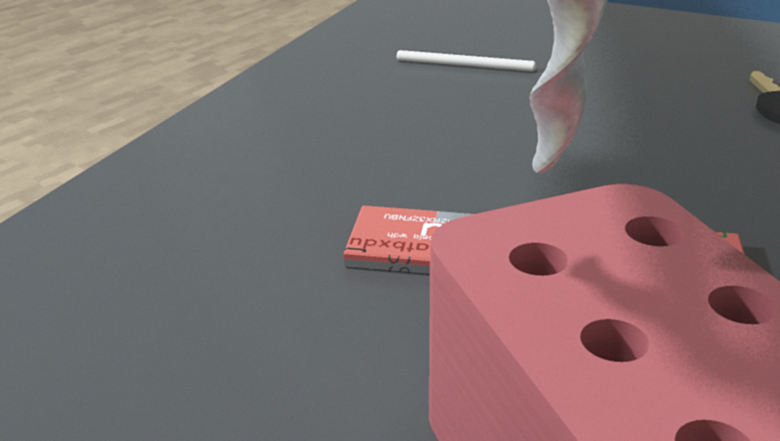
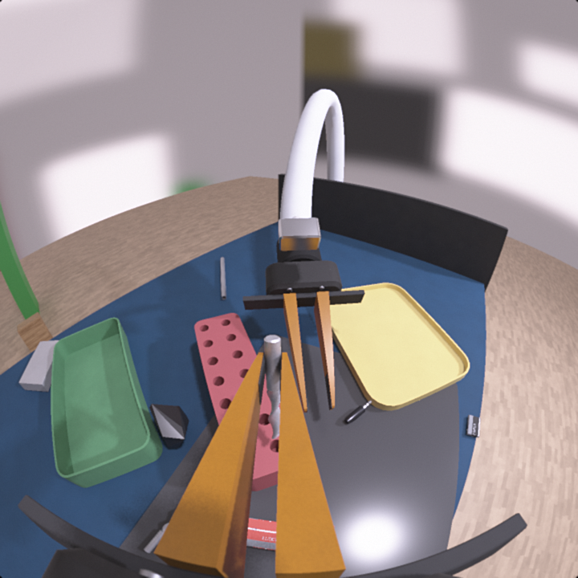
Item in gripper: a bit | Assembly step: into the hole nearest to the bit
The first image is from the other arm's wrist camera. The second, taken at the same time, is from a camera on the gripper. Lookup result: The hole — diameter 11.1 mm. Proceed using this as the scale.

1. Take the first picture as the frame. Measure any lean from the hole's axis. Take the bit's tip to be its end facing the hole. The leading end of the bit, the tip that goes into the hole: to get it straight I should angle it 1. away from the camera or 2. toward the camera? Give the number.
2
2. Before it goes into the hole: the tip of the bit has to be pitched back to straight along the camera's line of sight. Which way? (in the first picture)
Toward the lens
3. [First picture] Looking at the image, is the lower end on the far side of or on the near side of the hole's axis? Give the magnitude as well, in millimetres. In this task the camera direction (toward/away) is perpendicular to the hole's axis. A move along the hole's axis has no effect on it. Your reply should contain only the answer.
0.0 mm
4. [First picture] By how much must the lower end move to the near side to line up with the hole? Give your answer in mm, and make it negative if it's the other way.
0.0
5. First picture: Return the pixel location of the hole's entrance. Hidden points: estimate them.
(538, 258)
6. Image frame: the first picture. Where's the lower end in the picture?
(547, 155)
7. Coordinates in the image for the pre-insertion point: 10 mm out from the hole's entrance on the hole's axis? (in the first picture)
(542, 213)
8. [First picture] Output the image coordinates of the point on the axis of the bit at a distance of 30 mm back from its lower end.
(571, 21)
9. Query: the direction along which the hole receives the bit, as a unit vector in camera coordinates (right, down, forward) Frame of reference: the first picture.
[0.02, 0.85, 0.53]
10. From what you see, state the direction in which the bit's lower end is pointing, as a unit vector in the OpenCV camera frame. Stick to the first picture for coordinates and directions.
[0.03, 0.60, 0.80]
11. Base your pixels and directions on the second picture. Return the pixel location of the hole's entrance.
(276, 445)
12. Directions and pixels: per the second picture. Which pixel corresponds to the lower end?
(275, 435)
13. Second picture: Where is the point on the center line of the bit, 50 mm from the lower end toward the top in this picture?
(273, 375)
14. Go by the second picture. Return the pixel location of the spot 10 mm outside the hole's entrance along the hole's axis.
(276, 441)
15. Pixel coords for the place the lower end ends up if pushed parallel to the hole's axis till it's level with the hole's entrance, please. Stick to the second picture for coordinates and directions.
(276, 445)
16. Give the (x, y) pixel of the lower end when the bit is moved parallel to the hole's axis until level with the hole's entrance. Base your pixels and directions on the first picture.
(538, 258)
